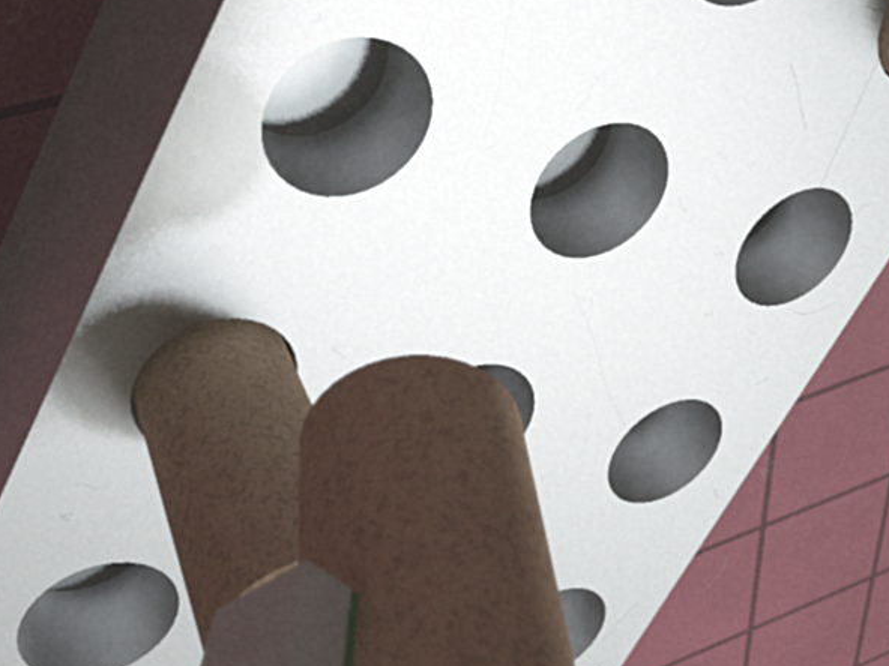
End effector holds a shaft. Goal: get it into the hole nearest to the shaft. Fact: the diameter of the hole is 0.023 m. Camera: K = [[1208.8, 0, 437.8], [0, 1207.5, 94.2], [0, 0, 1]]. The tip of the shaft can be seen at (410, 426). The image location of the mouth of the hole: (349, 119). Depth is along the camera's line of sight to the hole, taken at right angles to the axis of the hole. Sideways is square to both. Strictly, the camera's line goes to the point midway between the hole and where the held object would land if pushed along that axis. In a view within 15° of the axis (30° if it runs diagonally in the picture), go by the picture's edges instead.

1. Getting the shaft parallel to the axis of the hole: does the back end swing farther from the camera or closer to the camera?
Farther

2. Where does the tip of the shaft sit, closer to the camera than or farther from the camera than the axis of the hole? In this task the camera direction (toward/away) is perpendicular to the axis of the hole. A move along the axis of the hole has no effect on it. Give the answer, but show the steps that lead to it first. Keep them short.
Tip at (410, 426), hole at (349, 119)
Gap along the axis ≈ 44.4 mm
Pushed straight in, it lands at (283, 194)
Its miss has a component of 28.8 px farther from the camera
Scale that way ≈ 6.47 px/mm
Offset = 28.8 / 6.47 = 4.5 mm
Answer: Farther

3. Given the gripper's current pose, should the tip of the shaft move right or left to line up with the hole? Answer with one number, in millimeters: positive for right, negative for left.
+12.0

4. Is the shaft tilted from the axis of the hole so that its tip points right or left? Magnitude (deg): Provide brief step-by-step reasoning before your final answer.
Tip at (410, 426)
20 mm back along its center line: (427, 597)
If it were straight, that would be at (496, 585)
The difference has a component of 64.1 px left
At about 12.19 px/mm, that's 64.1 / 12.19 = 5.3 mm
Its back end leans asin(5.3 / 20) = 15° that way, so its tip points right
Answer: Right, 15 degrees

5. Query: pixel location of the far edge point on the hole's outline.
(385, 181)

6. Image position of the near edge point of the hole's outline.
(310, 51)

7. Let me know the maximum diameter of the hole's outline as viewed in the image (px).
182 px

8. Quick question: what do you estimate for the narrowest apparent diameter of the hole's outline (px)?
149 px

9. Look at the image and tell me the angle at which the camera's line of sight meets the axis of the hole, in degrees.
34 degrees

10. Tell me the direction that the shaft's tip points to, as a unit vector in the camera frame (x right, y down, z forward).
[-0.09, -0.46, 0.88]

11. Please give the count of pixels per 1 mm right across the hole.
7.9
